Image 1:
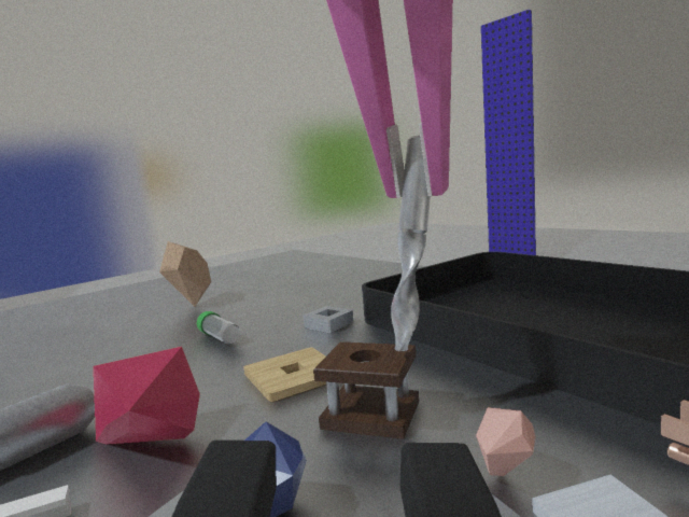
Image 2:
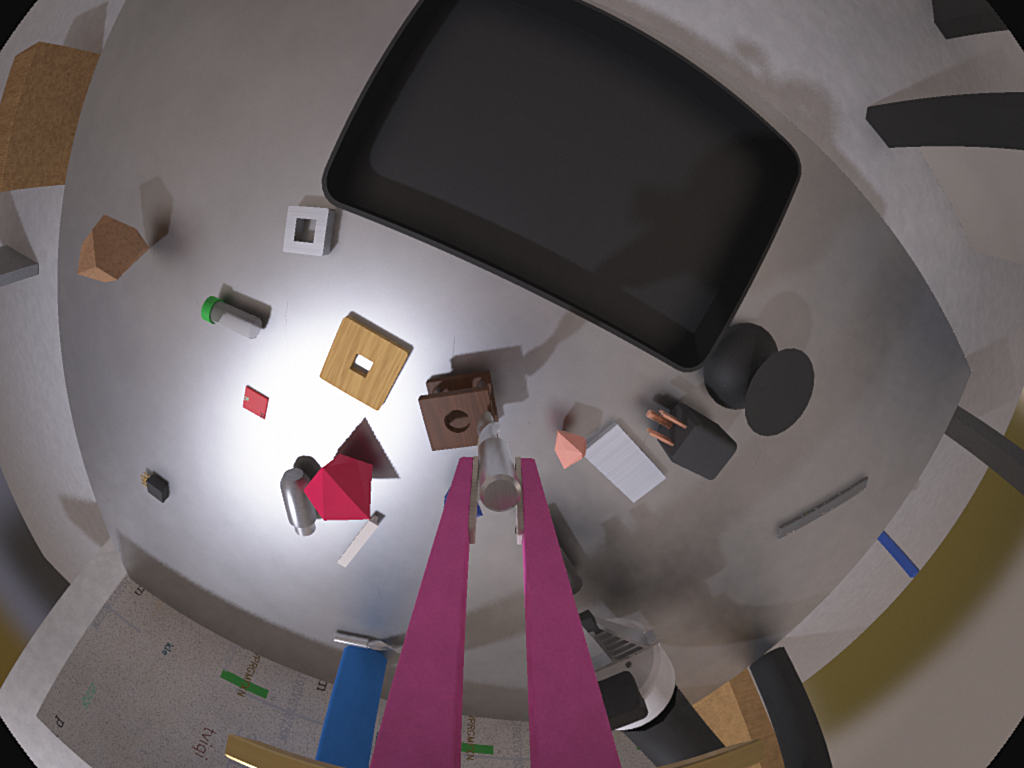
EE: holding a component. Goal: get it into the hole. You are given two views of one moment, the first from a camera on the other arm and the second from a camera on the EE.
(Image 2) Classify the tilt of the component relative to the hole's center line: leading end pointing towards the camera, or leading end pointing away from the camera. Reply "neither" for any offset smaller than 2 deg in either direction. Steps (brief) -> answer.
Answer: If it were straight, the component would be seen about 28° from end-on
It's seen about 14° from end-on
Its back end leans 28 - 14 = 14° towards the camera, so its leading end points away from the camera
Answer: Away
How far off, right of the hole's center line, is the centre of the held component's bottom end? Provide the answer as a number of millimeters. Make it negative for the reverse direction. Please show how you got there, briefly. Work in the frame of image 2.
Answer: Leading end at [488, 421], hole at [457, 421]
Gap along the axis ≈ 4.1 mm
Pushed straight in, it lands at [488, 417]
Its miss has a component of 30.7 px right
Scale that way ≈ 1.98 px/mm
Offset = 30.7 / 1.98 = 15.5 mm
Answer: +15.5
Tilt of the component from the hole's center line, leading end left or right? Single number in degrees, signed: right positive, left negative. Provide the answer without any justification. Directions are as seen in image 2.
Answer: -2
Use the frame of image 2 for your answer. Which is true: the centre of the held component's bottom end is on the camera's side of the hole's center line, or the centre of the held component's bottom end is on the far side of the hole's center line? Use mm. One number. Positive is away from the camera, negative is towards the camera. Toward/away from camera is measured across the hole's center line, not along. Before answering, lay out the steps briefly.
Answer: Image 2: leading end at [488, 421], hole at [457, 421]
Image 1: leading end at [401, 348], hole at [365, 355]
Let g be the gap along the axis, d the offset away from image 2's camera, and s the offset to the right in image 2
s ≈ 15.5 mm
In image 2 it looks -3.4 mm out along the axis: 0.48 g + 0.87 d - 0.07 s = -3.4
In image 1 it looks 1.6 mm out along the axis: 0.93 g - 0.3 d - 0.23 s = 1.6
Solving: g = 4.0 mm, d = -4.9 mm
Answer: -4.9
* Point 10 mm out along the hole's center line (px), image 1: [363, 333]
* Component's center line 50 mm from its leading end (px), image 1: [413, 227]
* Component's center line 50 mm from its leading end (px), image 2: [493, 453]
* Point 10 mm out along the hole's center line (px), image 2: [455, 431]
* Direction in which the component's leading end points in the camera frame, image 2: [-0.10, -0.14, 0.99]
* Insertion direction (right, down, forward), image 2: [-0.03, -0.38, 0.92]
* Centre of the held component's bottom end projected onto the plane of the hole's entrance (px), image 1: [402, 358]
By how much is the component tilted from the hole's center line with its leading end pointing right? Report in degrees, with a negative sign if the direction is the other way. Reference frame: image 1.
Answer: -10
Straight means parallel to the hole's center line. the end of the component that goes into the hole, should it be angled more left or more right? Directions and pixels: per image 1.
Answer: right
